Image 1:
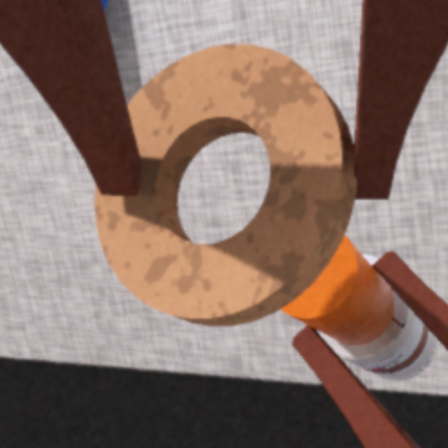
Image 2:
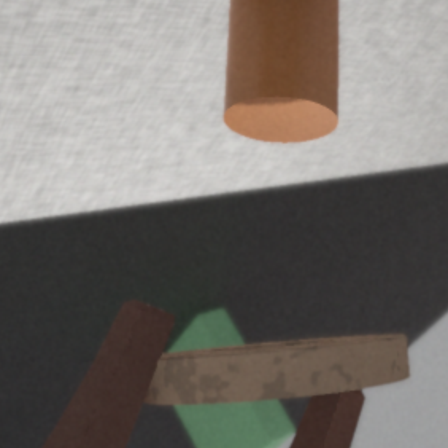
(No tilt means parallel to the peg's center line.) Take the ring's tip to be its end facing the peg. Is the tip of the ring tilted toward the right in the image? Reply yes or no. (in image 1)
yes
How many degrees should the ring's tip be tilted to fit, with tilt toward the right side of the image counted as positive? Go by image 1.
-10.6°
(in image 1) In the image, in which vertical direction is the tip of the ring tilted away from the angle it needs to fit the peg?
Down
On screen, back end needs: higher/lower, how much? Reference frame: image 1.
Lower, 4.9°
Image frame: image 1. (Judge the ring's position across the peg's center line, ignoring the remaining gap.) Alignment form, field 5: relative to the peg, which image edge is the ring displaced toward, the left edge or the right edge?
Left edge
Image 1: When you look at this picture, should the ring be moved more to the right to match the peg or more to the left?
right
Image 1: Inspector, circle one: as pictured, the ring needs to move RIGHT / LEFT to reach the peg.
Right
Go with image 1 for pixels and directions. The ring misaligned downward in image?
No
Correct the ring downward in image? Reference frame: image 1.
Yes
